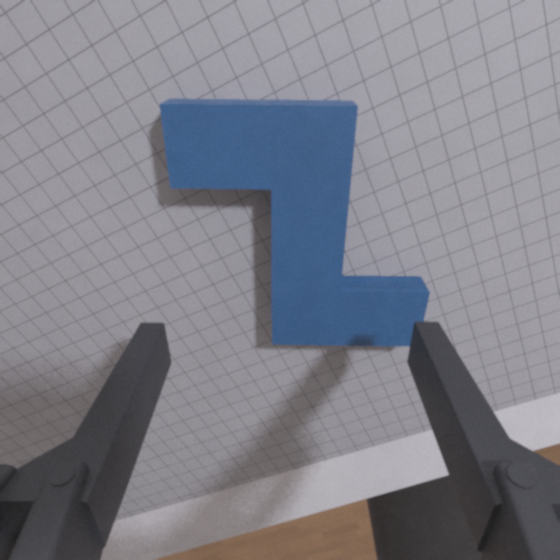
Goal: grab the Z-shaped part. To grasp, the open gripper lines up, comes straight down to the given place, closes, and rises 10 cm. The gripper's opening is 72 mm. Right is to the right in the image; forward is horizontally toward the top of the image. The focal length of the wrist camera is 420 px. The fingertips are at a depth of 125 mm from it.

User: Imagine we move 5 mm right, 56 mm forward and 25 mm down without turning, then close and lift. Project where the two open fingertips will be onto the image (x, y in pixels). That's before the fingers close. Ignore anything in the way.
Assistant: [179, 132] and [434, 129]

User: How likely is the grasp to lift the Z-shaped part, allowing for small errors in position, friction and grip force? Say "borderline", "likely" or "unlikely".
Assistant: unlikely

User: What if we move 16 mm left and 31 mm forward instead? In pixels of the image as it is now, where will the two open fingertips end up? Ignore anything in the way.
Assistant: [92, 251] and [366, 249]

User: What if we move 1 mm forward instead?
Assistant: [167, 340] and [410, 340]

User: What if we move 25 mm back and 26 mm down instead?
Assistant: [193, 353] and [382, 353]
